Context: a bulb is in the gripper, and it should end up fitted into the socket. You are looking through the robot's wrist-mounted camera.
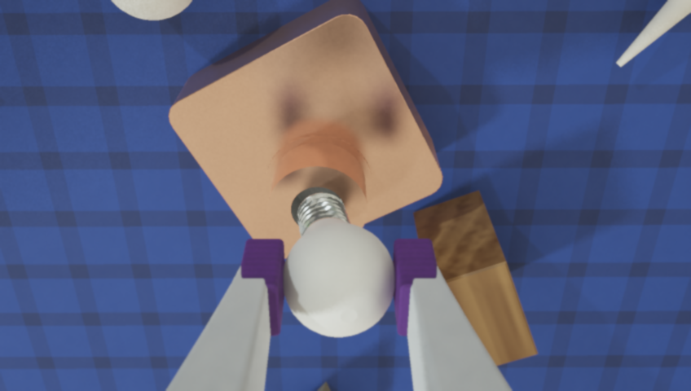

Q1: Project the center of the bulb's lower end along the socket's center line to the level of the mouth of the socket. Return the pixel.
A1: (321, 210)

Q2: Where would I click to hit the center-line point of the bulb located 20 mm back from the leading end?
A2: (332, 253)

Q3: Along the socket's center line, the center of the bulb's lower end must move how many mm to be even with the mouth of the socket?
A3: 1.2 mm

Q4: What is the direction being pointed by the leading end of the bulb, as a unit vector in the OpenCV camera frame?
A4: [-0.17, -0.49, 0.86]

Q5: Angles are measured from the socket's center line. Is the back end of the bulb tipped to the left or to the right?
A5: right

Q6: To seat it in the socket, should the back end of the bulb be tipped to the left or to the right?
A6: left

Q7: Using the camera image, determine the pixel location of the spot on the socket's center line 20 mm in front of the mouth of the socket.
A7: (315, 251)

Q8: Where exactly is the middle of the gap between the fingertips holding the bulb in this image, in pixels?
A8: (338, 262)

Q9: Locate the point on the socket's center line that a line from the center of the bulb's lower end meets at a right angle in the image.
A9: (317, 212)

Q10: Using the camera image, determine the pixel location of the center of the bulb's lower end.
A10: (320, 212)

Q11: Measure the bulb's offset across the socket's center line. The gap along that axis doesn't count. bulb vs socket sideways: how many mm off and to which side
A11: 1.0 mm, right

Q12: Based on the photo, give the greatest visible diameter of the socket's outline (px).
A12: 54

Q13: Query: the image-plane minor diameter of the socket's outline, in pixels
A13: 45

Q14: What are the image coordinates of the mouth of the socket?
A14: (317, 210)

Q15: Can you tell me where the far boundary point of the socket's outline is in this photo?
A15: (316, 232)
